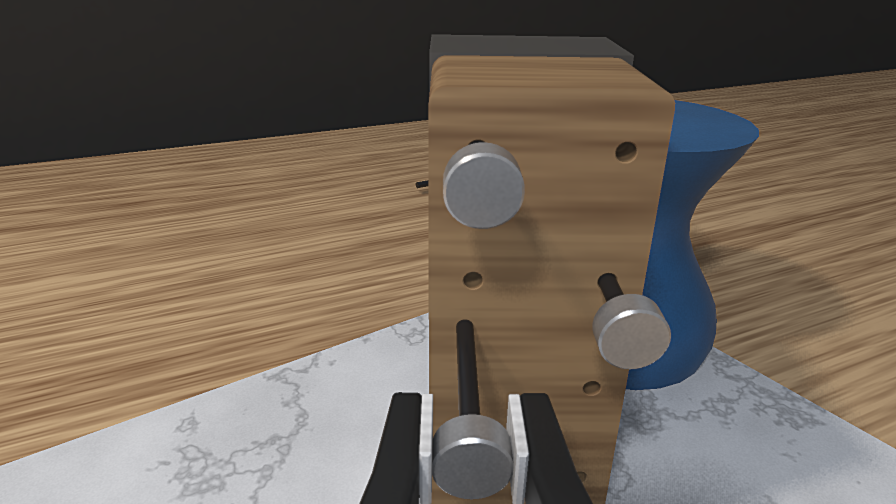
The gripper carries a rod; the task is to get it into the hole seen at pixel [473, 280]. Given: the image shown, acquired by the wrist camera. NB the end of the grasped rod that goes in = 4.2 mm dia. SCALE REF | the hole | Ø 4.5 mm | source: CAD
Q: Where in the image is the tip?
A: (464, 326)
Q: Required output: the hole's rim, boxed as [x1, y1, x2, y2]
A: [463, 272, 482, 288]
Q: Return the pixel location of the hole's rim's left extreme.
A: (463, 281)
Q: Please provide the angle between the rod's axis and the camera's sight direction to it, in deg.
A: 33.9
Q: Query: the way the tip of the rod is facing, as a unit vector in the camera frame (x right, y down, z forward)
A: [-0.01, -0.45, 0.89]
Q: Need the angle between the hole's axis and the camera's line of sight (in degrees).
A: 29.8
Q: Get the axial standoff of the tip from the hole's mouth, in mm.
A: 2
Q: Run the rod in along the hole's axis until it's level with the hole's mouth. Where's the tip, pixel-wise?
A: (464, 323)
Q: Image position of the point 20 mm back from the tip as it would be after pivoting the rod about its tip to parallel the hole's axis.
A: (467, 379)
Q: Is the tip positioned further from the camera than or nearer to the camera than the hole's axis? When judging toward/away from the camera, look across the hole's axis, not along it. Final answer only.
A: Further
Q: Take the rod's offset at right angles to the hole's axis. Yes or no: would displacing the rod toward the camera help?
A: Yes
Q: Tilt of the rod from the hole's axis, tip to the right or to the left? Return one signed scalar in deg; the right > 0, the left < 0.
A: -0.1
